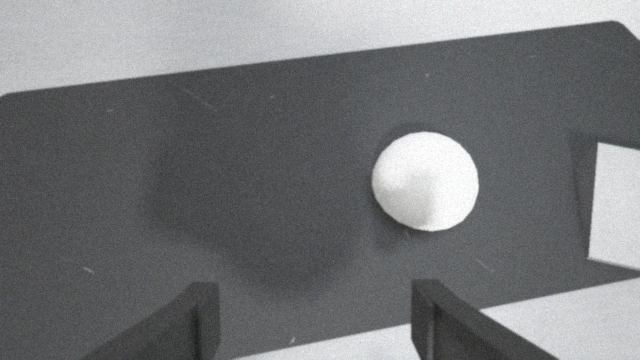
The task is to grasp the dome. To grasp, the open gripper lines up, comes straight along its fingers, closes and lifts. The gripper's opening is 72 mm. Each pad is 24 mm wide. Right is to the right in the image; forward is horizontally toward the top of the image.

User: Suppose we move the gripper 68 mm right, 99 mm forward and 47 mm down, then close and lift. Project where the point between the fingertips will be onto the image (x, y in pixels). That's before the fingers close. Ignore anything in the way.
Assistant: (426, 167)

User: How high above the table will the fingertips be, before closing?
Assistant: 14 mm

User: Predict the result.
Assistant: It's held firmly, and lifts cleanly.

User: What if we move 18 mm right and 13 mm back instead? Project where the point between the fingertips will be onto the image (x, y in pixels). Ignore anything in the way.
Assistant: (365, 347)

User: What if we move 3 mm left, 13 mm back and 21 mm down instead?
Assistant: (307, 355)

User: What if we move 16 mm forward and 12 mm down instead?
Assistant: (316, 279)

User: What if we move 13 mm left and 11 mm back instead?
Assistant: (280, 340)
